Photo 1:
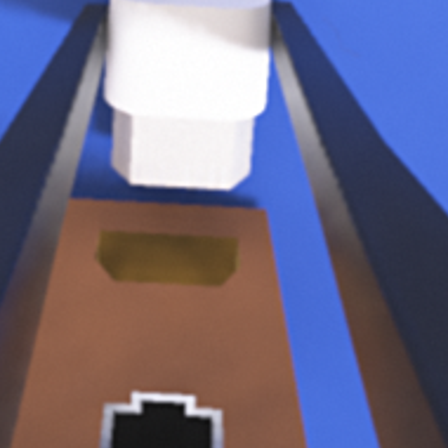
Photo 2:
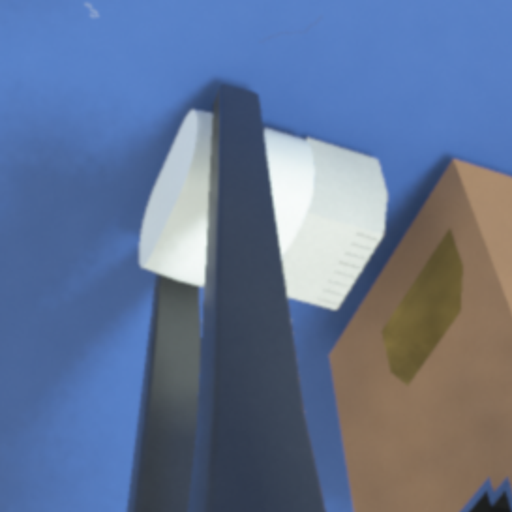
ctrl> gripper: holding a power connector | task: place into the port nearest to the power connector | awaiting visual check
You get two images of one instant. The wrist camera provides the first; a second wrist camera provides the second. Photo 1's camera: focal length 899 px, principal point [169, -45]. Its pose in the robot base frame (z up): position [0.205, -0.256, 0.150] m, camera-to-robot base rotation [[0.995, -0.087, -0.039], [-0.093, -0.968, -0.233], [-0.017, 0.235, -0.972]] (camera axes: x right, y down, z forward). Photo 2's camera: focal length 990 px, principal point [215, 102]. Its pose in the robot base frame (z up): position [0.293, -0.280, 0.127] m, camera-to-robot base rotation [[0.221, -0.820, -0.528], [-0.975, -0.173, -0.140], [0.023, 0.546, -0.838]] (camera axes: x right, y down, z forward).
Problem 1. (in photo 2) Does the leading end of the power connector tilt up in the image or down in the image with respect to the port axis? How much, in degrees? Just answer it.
down, 0.1°
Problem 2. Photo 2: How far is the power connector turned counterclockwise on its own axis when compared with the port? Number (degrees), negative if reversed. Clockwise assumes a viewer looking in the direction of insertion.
0.0
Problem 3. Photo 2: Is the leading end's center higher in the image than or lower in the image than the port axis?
higher
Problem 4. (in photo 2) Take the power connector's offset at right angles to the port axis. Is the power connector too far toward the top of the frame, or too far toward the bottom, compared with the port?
Too far toward the top
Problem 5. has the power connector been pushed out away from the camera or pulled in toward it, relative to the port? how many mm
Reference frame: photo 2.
pushed out away from the camera, 7.5 mm
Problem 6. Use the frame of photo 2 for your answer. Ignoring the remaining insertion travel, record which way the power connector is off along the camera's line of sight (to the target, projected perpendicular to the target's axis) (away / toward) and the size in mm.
Away, 7.5 mm
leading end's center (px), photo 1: [180, 167]
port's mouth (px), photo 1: [168, 257]
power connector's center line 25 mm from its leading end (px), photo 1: [188, 27]
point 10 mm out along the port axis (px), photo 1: [171, 201]
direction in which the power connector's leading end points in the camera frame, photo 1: [-0.05, 0.97, 0.24]
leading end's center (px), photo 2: [353, 242]
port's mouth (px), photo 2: [423, 314]
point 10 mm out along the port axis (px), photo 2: [363, 297]
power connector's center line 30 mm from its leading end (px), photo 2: [173, 190]
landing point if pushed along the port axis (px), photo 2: [414, 259]
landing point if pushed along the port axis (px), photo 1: [177, 223]
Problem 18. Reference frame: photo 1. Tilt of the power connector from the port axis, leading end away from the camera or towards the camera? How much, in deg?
0.0°
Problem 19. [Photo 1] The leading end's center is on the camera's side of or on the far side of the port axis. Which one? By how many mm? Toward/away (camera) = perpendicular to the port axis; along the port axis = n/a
far side, 10.7 mm
